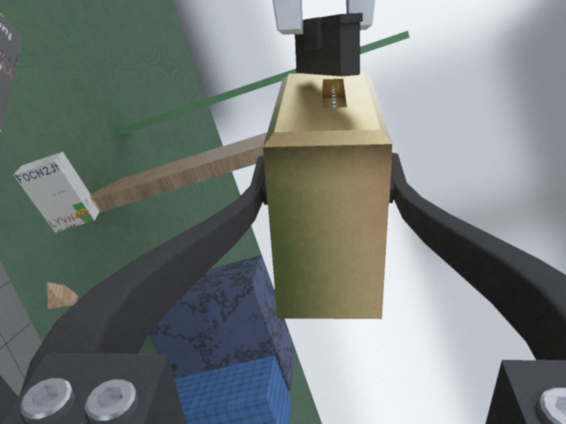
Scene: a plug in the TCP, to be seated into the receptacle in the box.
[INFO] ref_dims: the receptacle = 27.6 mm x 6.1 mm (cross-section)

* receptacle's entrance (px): (333, 91)
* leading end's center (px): (325, 74)
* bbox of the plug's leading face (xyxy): [296, 72, 360, 77]
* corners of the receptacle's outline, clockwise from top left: (322, 79), (343, 78), (347, 107), (322, 108)
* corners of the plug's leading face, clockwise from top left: (296, 73), (312, 72), (360, 75), (341, 77)
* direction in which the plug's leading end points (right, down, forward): [0.05, 0.94, 0.33]
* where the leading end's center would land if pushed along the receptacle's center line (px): (325, 87)

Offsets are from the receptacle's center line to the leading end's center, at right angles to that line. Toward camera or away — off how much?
5 mm away from the camera.

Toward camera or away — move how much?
5 mm toward the camera.

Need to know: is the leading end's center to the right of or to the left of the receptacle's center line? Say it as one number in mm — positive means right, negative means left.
-2

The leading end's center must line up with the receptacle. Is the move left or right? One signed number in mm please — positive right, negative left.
2

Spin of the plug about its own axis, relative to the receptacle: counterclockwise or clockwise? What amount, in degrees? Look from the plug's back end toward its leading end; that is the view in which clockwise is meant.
counterclockwise, 27 degrees

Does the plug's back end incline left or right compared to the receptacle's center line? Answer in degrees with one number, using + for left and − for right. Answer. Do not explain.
1

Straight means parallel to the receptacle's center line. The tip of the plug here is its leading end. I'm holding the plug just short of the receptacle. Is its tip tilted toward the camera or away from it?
Toward the camera.

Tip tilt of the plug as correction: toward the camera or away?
As correction, the tip should be tilted 10° away from the camera.
